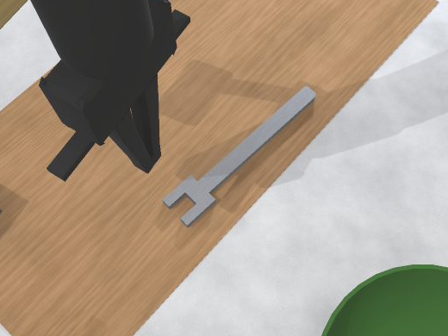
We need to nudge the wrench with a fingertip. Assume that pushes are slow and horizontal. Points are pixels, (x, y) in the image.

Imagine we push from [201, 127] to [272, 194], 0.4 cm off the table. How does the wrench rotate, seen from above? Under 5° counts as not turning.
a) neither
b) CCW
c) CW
b
